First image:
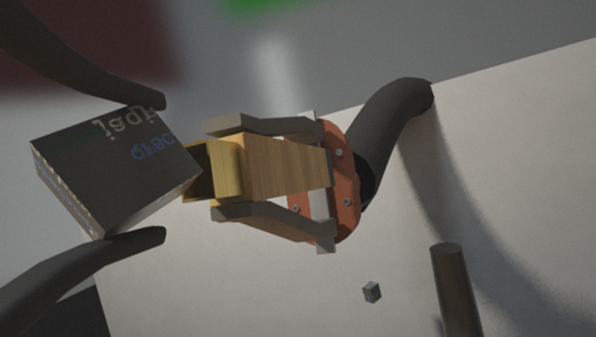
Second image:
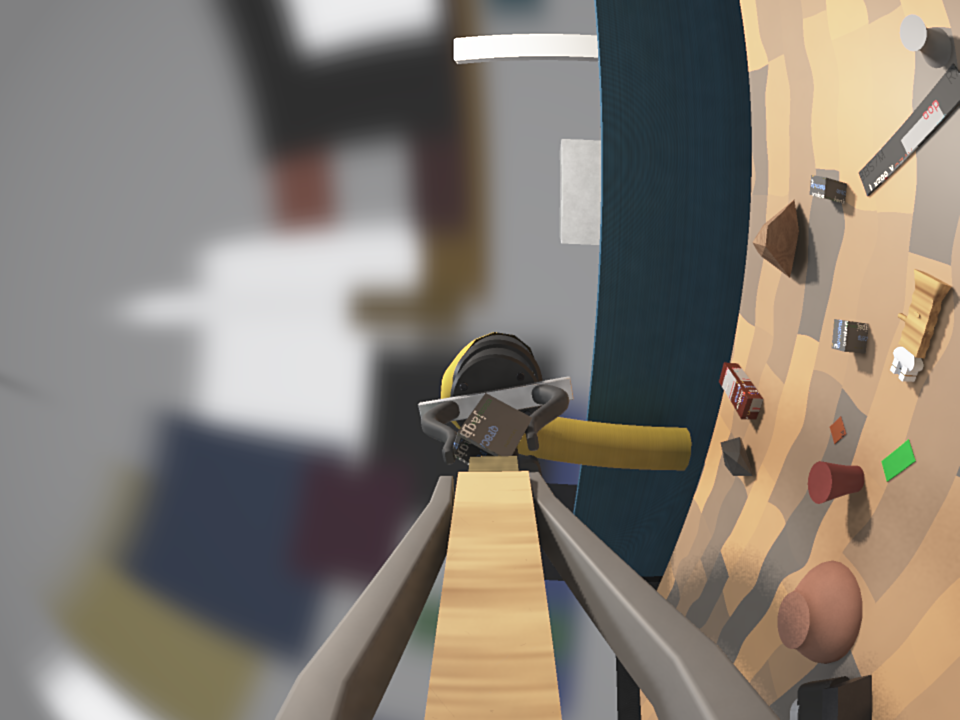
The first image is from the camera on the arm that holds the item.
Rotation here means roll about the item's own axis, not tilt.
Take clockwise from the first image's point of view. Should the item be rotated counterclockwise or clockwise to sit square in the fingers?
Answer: Clockwise
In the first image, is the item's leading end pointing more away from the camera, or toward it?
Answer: Away
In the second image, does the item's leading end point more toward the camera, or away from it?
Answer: Toward
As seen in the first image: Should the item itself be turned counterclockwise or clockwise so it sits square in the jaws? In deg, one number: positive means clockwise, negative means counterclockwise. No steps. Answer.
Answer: 26.4
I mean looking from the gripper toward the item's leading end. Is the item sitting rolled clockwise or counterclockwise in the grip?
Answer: Counterclockwise
